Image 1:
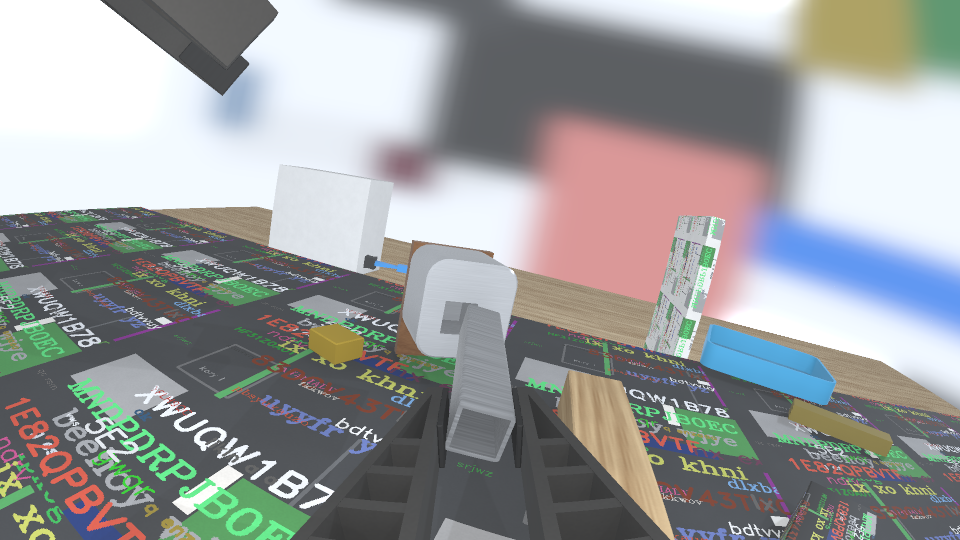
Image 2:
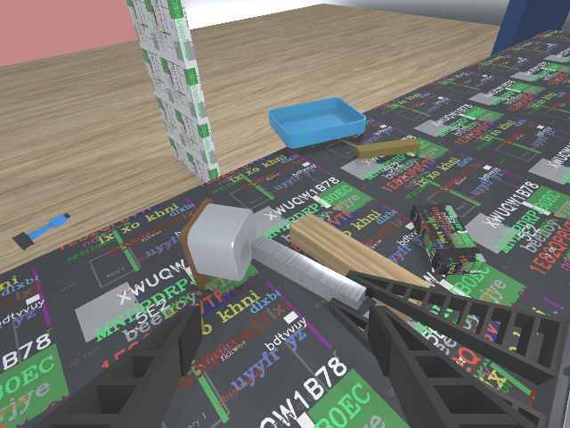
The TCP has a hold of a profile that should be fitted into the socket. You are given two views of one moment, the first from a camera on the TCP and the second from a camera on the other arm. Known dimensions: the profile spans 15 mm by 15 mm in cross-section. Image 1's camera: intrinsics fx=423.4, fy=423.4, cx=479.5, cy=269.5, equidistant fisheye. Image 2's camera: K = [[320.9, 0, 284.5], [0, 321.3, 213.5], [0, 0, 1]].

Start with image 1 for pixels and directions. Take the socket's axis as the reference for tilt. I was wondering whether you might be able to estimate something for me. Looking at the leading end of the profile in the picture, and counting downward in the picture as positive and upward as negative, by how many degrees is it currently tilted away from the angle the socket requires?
+4°

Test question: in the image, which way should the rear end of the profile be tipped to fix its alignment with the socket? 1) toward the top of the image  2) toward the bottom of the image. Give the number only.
2

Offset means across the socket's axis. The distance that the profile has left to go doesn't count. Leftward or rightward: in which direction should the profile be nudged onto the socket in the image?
Leftward

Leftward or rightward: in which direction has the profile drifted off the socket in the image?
Rightward

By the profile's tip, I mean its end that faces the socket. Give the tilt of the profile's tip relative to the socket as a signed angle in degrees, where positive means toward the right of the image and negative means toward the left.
+20°

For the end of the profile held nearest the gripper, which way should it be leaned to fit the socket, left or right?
right

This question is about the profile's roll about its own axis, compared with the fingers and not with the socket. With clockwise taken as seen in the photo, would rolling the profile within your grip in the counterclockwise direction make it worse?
No

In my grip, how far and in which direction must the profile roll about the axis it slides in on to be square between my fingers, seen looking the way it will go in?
17° counterclockwise

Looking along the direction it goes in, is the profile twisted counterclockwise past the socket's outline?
No.

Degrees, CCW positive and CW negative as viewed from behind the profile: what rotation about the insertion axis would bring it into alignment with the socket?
6°

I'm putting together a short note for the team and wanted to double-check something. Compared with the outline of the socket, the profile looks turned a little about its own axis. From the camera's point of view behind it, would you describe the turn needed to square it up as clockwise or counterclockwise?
Counterclockwise
